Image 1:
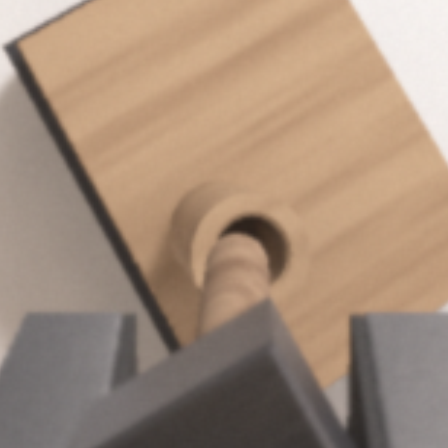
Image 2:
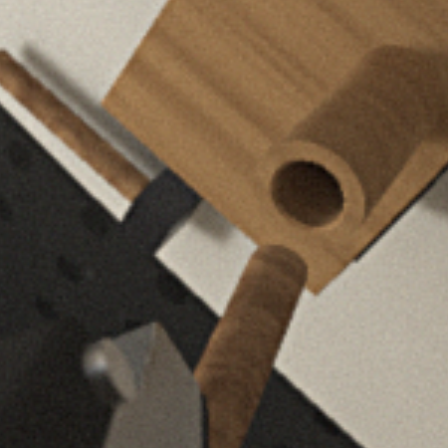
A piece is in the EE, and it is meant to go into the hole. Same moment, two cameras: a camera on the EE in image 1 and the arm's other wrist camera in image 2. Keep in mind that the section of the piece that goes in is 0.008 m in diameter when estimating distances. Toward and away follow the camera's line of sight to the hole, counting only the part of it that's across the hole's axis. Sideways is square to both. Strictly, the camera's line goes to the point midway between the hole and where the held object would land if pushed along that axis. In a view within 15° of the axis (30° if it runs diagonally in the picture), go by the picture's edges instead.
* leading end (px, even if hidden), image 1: (236, 265)
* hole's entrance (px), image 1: (251, 254)
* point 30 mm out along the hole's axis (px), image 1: (291, 283)
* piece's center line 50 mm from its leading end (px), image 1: (233, 416)
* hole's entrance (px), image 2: (307, 196)
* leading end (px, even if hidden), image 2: (279, 267)
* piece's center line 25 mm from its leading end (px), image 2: (221, 399)
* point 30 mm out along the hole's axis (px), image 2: (204, 311)
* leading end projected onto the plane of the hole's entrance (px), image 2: (317, 220)
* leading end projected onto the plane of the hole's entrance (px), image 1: (223, 254)
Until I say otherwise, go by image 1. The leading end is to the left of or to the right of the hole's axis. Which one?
left
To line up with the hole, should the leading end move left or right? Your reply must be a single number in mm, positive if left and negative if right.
-4
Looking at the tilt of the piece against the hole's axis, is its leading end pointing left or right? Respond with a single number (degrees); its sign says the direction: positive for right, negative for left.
+8
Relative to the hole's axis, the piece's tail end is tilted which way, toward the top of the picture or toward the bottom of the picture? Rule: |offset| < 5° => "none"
down
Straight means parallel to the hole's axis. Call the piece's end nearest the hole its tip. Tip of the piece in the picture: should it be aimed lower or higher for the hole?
lower
